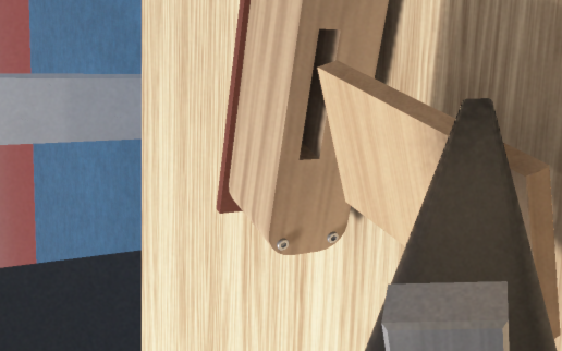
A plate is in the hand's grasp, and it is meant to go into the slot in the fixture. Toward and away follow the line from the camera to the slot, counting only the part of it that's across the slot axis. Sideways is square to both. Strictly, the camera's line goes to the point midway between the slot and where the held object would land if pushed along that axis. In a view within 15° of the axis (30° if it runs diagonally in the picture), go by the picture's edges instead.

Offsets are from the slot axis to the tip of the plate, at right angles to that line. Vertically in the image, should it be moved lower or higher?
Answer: Higher
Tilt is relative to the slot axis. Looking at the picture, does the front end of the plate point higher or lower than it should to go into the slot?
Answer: lower
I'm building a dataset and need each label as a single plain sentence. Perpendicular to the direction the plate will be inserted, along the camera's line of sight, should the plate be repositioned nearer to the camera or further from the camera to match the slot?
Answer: It should be repositioned further from the camera.
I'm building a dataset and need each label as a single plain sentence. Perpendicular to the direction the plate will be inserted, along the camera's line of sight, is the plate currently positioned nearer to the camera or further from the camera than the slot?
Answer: It is positioned nearer to the camera.
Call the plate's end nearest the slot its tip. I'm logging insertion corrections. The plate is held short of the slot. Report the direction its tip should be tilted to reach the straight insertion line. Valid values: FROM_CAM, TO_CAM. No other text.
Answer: TO_CAM
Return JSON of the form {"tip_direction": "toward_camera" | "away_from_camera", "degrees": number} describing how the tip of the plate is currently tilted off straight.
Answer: {"tip_direction": "away_from_camera", "degrees": 4}
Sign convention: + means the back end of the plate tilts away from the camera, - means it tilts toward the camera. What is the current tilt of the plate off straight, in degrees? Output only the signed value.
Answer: -4
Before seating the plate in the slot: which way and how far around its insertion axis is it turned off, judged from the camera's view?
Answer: counterclockwise 19°
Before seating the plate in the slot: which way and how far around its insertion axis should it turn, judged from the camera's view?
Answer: clockwise 19°
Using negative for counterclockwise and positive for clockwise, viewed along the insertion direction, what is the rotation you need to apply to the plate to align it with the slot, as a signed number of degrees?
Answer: +19°
